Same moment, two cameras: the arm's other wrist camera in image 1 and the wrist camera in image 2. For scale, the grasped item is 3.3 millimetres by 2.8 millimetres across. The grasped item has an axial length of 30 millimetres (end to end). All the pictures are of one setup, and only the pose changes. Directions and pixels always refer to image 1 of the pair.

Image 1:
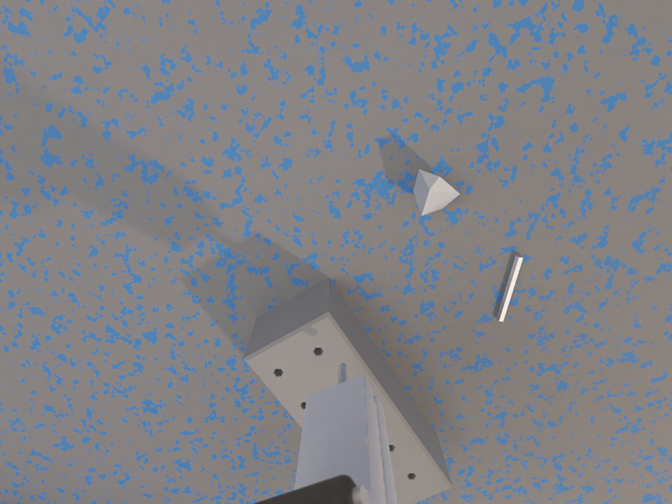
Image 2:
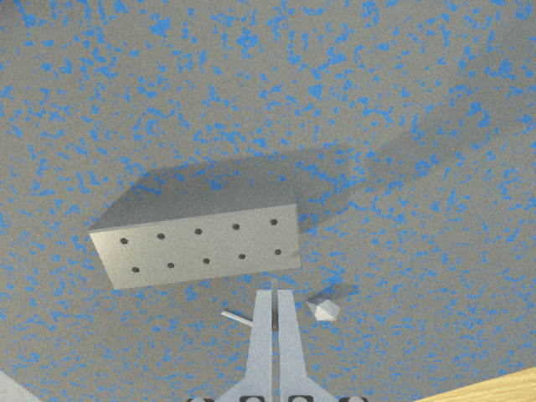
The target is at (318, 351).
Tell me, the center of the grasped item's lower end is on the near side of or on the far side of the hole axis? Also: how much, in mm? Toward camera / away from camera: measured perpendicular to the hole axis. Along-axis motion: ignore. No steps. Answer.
Near side, 1.4 mm
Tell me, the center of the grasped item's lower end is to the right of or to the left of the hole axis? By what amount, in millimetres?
Right, 8.8 mm
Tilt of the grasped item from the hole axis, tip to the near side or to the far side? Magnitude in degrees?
Near side, 3 deg
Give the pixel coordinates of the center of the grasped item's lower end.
(342, 366)
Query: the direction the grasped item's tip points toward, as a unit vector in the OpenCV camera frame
[0.01, -0.41, 0.91]

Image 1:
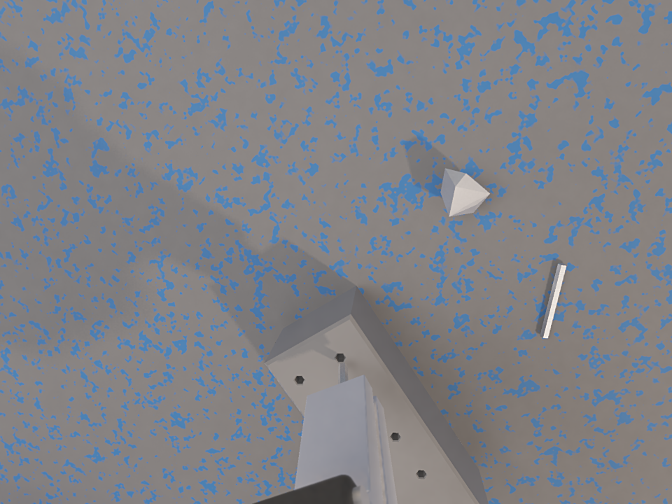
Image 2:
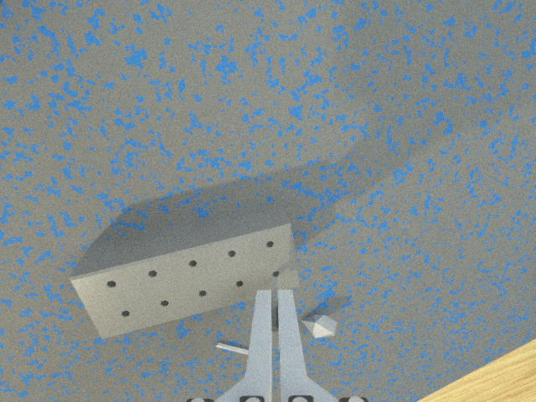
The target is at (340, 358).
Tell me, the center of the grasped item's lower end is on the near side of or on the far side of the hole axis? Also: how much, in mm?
Far side, 1.0 mm
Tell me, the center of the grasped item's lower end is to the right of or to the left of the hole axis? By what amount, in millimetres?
Right, 1.4 mm
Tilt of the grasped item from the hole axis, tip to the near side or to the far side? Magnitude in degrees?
Near side, 8 deg
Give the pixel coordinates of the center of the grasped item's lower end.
(342, 366)
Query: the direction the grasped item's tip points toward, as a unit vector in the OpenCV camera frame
[0.01, -0.41, 0.91]

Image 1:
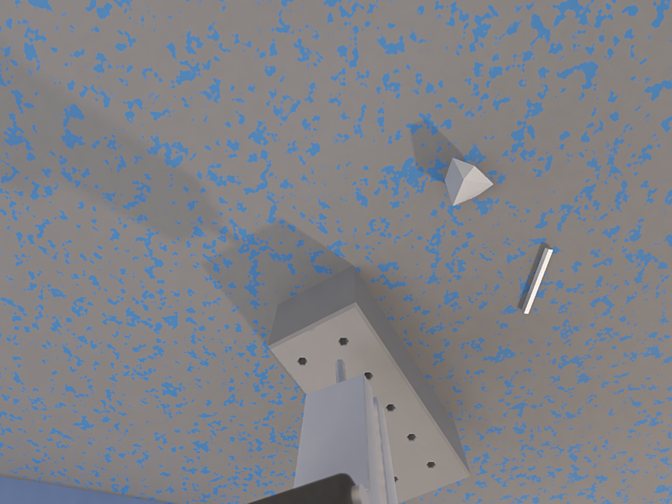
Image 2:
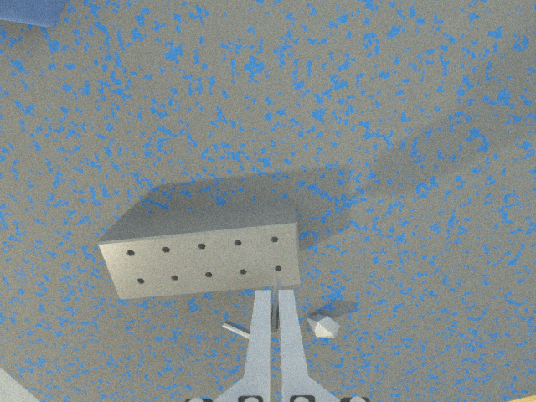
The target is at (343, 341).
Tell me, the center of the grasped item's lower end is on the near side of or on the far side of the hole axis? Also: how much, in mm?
Far side, 0.8 mm
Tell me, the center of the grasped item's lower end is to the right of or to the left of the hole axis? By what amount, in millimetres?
Left, 1.3 mm
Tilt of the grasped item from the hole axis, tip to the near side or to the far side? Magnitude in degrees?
Near side, 4 deg
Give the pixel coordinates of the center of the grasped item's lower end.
(339, 362)
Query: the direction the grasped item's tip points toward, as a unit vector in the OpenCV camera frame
[-0.04, -0.47, 0.88]

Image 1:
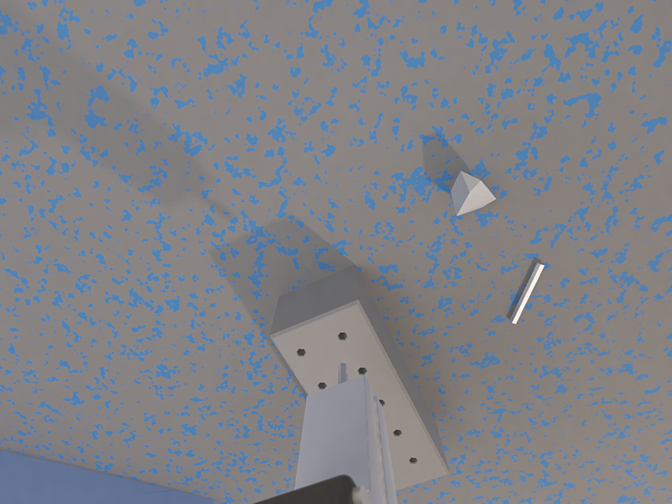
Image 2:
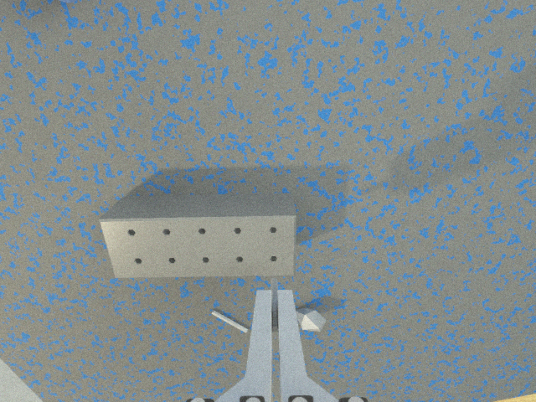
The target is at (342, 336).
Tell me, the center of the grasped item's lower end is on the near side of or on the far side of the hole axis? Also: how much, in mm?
0.0 mm
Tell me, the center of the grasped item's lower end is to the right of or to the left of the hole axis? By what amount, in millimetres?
0.0 mm
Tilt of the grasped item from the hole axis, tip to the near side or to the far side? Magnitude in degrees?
0 deg
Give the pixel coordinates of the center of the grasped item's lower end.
(342, 366)
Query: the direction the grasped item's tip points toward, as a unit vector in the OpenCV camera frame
[0.01, -0.41, 0.91]

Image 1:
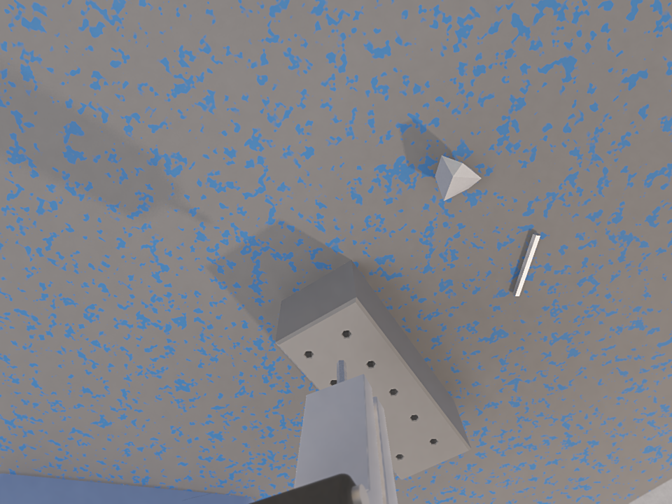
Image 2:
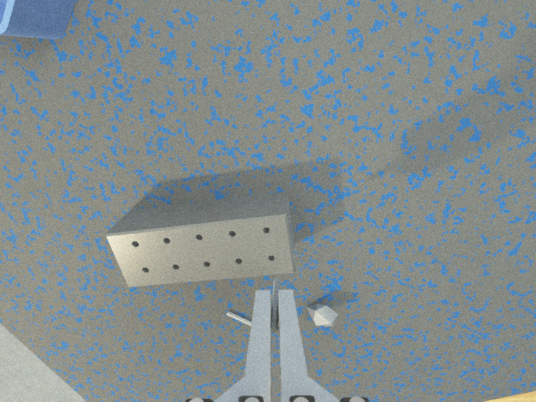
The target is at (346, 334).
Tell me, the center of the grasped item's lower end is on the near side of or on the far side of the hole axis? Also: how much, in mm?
Near side, 3.0 mm
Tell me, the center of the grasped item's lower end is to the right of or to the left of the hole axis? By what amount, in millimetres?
Left, 2.6 mm
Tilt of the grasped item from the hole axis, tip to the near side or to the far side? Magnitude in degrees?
0 deg
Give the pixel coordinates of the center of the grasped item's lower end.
(341, 363)
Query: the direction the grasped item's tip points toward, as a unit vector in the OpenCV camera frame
[-0.02, -0.46, 0.89]

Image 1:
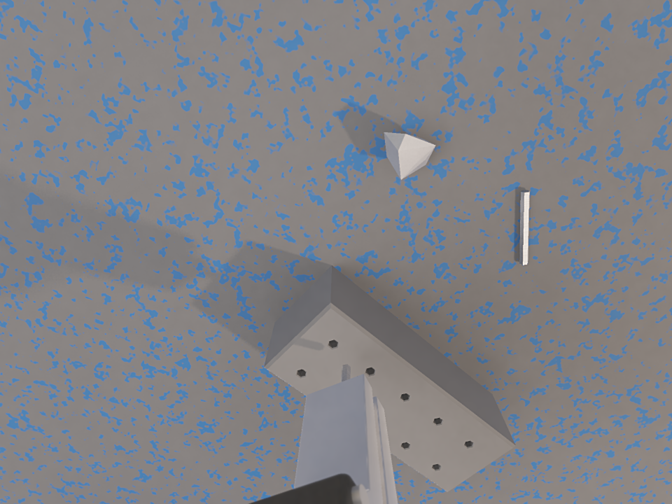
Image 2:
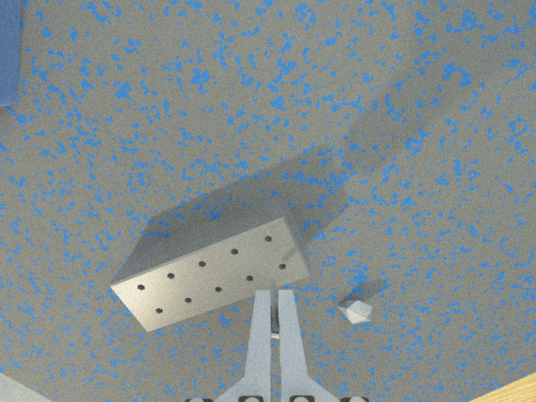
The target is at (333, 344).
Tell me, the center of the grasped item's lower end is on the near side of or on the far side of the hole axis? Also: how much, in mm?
Far side, 3.8 mm
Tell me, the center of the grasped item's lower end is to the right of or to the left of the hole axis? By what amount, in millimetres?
Right, 4.5 mm
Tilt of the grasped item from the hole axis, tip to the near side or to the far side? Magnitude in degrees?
Far side, 1 deg
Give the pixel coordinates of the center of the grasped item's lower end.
(346, 367)
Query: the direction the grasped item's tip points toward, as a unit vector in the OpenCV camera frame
[0.06, -0.39, 0.92]
